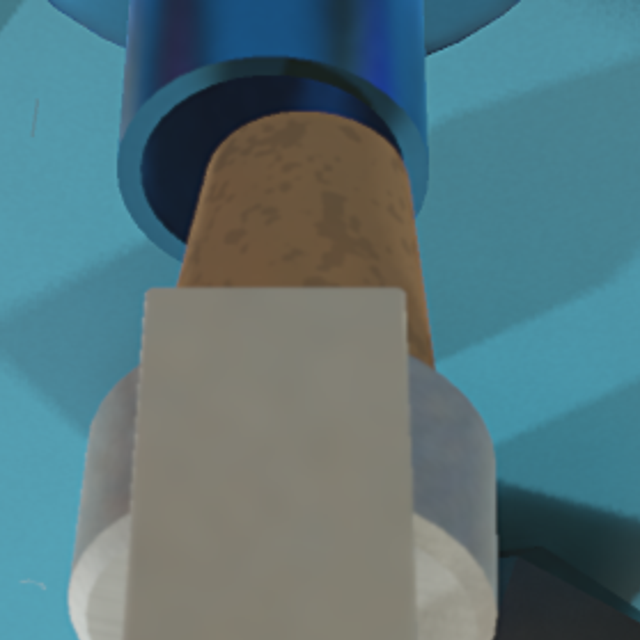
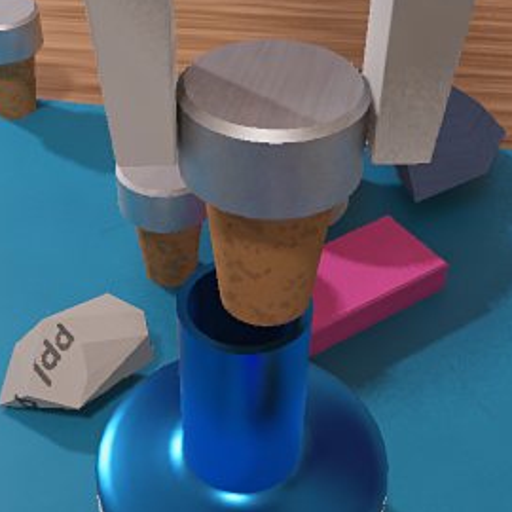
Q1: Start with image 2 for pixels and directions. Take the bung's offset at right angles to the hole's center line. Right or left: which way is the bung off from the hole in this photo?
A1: It's off to the right.
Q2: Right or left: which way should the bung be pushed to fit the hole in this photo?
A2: It should be pushed to the left.
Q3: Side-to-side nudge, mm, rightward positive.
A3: -2.9 mm
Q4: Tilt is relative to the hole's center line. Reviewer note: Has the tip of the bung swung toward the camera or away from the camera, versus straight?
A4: The tip has swung 2° toward the camera.
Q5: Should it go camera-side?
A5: No.
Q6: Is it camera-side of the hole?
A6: Yes.
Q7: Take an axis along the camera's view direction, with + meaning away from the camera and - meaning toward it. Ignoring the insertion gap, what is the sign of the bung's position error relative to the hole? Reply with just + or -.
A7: -
